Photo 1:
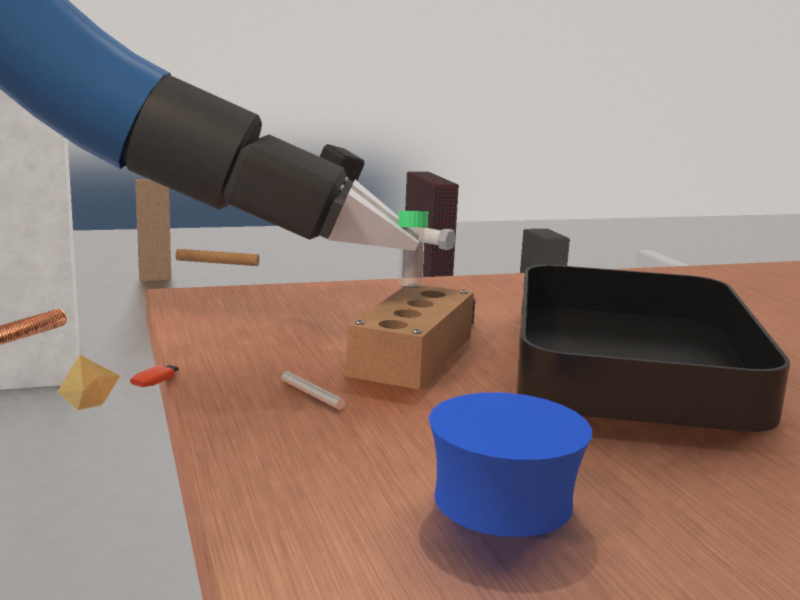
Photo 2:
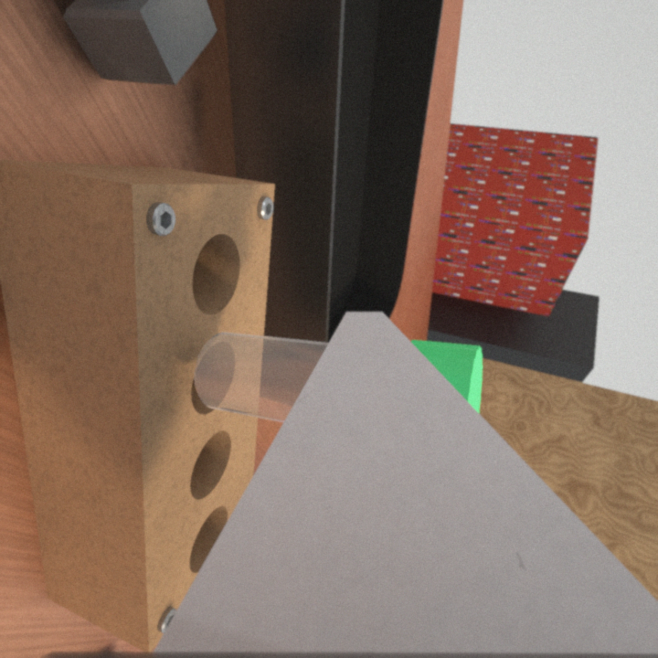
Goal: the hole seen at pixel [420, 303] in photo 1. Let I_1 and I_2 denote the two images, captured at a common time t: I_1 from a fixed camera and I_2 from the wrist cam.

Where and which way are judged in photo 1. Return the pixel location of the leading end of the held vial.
(410, 286)
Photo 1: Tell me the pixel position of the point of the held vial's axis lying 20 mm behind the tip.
(411, 256)
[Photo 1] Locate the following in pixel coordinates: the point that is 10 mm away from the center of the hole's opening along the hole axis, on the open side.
(421, 288)
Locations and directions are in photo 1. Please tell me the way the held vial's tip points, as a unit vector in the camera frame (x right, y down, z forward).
[-0.04, 1.00, 0.09]
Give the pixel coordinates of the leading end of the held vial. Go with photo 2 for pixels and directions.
(218, 369)
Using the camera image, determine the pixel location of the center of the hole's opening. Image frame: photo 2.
(214, 377)
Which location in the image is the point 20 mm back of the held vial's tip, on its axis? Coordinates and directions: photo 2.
(305, 382)
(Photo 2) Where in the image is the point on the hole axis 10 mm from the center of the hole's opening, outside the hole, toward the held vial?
(252, 389)
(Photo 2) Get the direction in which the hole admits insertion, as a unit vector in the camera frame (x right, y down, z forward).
[-0.93, -0.23, 0.29]
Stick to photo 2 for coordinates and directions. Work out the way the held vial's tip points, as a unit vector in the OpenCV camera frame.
[-0.91, -0.08, 0.41]
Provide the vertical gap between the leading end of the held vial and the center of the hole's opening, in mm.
7.6
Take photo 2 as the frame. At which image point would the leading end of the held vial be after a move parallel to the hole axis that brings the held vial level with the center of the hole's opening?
(186, 360)
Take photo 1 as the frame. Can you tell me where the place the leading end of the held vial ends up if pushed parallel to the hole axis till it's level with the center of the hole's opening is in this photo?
(410, 298)
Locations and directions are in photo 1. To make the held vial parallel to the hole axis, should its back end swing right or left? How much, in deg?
1° right
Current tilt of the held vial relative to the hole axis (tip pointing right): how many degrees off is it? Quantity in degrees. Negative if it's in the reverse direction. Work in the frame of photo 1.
1
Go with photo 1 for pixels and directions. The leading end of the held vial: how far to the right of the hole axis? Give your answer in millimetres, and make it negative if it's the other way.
-7.0
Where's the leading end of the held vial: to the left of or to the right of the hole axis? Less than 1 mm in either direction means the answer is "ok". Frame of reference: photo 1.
left
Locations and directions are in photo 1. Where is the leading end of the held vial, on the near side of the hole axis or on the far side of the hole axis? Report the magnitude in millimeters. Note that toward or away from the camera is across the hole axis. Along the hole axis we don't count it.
11.5 mm to the far side
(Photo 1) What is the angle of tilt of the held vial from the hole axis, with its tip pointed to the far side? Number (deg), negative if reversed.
-11
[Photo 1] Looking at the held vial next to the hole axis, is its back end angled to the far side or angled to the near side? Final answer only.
far side
